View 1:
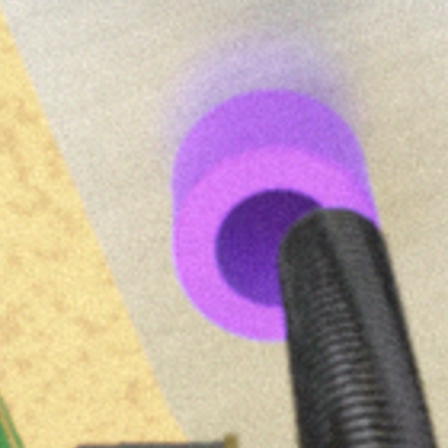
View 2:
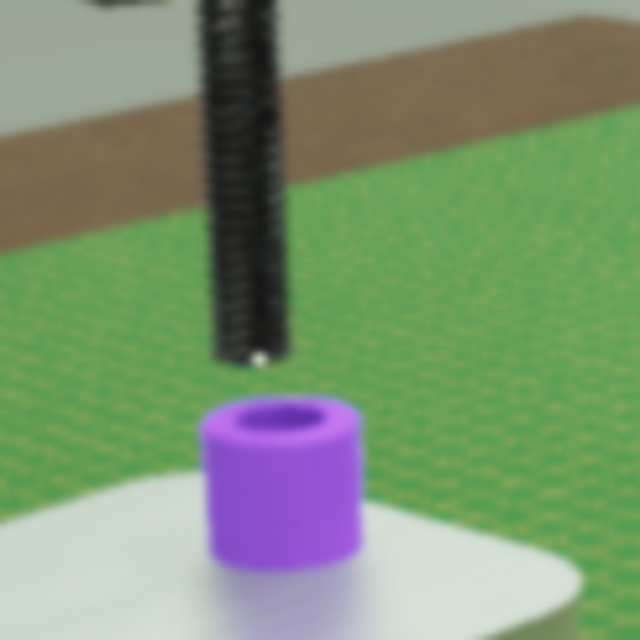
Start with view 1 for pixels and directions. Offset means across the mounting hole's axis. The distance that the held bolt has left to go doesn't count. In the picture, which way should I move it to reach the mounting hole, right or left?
left

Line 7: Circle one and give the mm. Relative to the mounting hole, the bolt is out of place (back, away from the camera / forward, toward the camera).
Forward, toward the camera, 1.7 mm

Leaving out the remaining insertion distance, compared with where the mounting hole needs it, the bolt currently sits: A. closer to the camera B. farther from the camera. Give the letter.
A

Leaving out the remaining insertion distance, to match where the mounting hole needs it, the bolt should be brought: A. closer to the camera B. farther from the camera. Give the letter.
B
